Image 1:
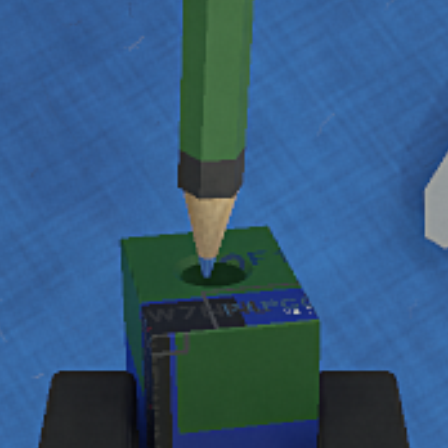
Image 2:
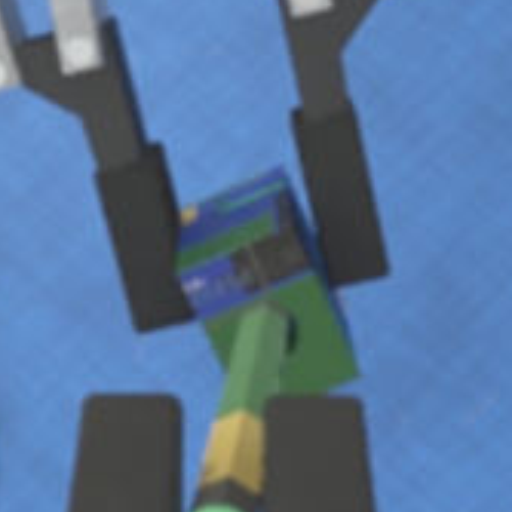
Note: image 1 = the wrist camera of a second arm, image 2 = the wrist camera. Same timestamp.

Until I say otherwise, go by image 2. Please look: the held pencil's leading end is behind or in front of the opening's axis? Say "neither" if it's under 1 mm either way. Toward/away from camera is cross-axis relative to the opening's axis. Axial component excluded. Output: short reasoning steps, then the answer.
Image 2: leading end at (269, 305), opening at (273, 337)
Image 1: leading end at (206, 275), opening at (213, 269)
Let g be the gap along the axis, d the offset away from image 2's camera, and s the offset to the right in image 2
s ≈ -0.2 mm
In image 2 it looks -5.3 mm out along the axis: 0.31 g + 0.95 d = -5.3
In image 1 it looks -0.8 mm out along the axis: 0.91 g + 0.42 d + 0.07 s = -0.8
Solving: g = 2.0 mm, d = -6.2 mm
=> in front
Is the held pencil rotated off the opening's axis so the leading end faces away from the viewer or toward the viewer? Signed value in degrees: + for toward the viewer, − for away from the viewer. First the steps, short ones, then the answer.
If it were straight, the held pencil would be seen about 17° from end-on
It's seen about 14° from end-on
Its rear end leans 17 - 14 = 3° toward the viewer, so its leading end points away from the viewer
=> -3
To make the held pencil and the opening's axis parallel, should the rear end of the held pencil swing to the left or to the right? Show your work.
Leading end at (269, 305)
50 mm back along its center line: (251, 390)
If it were straight, that would be at (277, 411)
The difference has a component of 24.7 px to the left
At about 7.37 px/mm, that's 24.7 / 7.37 = 3.4 mm
Its rear end leans asin(3.4 / 50) = 4° that way, so its leading end points to the right
=> right
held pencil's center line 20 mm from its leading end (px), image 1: (213, 125)
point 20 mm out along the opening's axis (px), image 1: (210, 119)
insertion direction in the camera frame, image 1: [0.01, 0.86, 0.51]
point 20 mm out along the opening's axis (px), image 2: (276, 376)
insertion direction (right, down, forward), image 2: [0.01, -0.37, 0.93]
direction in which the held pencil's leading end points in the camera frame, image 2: [0.09, -0.32, 0.94]
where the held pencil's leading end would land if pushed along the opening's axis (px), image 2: (269, 301)
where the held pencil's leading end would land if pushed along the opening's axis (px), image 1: (206, 290)
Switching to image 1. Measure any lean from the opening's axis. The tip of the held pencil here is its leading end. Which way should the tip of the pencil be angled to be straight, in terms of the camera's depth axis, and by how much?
Toward the camera, 4°
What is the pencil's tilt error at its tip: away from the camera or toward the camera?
The tip is off by 4° away from the camera.
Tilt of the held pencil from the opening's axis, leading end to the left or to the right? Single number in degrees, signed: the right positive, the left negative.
-3
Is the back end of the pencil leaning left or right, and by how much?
Right, 3°
